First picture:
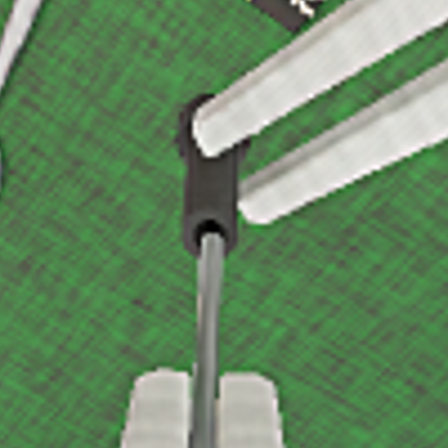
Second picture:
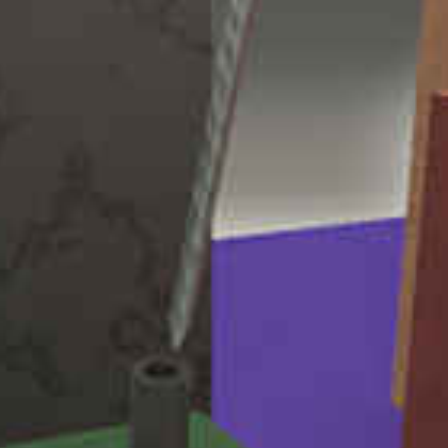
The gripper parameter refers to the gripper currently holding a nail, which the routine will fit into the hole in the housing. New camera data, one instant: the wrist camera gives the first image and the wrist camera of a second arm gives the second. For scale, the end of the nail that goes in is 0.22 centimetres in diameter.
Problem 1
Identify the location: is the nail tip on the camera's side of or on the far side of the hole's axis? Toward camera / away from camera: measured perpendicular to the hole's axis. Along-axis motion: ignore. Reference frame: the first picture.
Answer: camera's side

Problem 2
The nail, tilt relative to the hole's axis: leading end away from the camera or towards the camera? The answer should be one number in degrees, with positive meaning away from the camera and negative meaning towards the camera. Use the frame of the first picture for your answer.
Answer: 9.0

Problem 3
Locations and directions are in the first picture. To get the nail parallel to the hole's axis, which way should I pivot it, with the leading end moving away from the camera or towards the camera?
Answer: towards
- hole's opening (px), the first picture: [209, 235]
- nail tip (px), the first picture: [212, 233]
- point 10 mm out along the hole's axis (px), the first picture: [207, 278]
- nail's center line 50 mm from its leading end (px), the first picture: [203, 422]
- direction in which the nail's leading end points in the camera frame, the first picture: [0.03, -0.46, 0.89]
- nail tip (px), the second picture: [174, 351]
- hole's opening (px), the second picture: [161, 370]
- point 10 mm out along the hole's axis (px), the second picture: [164, 279]
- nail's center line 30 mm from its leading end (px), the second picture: [235, 43]
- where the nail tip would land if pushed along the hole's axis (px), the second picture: [173, 376]
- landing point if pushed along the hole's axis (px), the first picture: [212, 221]

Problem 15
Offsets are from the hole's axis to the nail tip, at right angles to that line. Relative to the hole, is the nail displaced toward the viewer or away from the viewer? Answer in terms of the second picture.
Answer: Toward the viewer

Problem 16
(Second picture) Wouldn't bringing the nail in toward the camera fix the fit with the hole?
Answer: No
